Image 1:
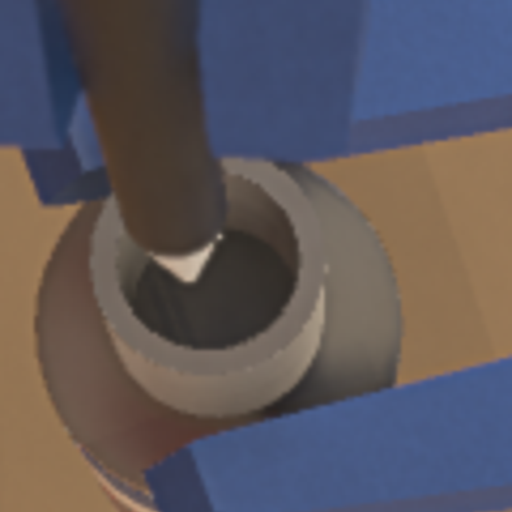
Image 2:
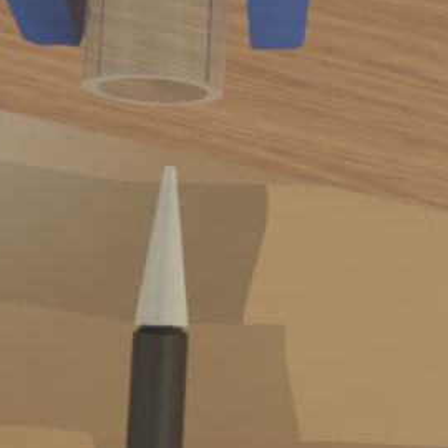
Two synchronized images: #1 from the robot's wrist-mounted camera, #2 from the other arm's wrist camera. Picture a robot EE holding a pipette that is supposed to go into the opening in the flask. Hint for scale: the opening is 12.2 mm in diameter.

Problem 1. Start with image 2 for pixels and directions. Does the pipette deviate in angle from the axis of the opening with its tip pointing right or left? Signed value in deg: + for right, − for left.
0
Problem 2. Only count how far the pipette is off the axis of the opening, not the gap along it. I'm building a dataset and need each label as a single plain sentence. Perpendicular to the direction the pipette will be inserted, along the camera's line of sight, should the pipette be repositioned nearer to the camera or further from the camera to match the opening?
It should be repositioned nearer to the camera.
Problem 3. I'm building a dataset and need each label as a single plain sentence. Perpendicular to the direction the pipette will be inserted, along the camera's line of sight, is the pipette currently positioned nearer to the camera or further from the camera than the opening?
It is positioned further from the camera.
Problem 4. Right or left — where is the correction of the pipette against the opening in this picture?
Left
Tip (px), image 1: [188, 272]
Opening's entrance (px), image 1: [208, 259]
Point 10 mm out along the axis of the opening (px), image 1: [202, 226]
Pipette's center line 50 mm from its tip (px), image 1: [139, 45]
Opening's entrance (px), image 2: [152, 91]
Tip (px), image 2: [170, 167]
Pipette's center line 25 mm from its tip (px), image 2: [157, 397]
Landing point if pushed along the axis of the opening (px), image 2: [173, 94]
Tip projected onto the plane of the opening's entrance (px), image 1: [193, 297]
